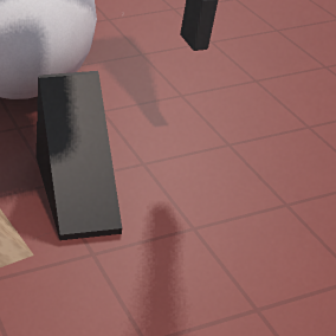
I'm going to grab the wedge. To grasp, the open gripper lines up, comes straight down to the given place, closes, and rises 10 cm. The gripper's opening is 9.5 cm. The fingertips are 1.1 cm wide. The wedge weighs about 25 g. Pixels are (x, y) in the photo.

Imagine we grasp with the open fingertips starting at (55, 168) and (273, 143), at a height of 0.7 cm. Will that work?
No.
